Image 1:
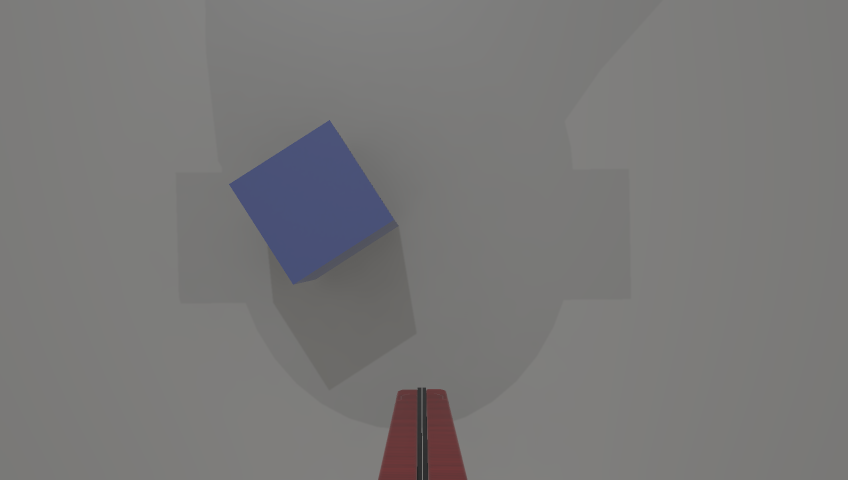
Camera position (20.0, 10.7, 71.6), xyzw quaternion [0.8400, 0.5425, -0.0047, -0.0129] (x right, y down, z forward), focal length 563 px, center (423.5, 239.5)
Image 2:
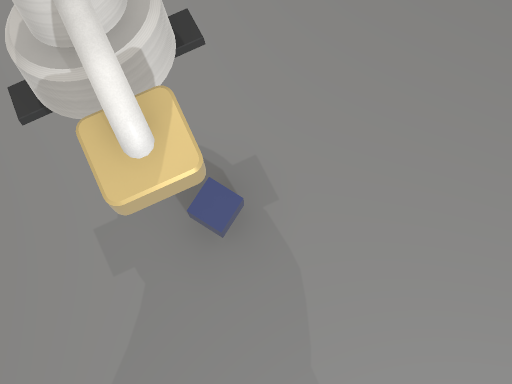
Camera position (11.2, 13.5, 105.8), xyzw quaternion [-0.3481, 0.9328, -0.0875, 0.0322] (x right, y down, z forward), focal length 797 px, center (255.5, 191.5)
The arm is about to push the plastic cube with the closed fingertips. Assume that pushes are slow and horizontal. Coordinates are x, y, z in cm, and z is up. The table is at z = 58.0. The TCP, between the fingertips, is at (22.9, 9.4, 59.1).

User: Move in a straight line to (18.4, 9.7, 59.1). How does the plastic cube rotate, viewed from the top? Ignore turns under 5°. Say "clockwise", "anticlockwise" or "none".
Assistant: anticlockwise

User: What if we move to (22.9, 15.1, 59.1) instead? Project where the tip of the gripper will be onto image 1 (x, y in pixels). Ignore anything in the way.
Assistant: (657, 290)

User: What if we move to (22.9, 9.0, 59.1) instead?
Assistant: (404, 405)

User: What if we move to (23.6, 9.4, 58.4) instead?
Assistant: (433, 415)

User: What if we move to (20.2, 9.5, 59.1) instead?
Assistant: (376, 283)
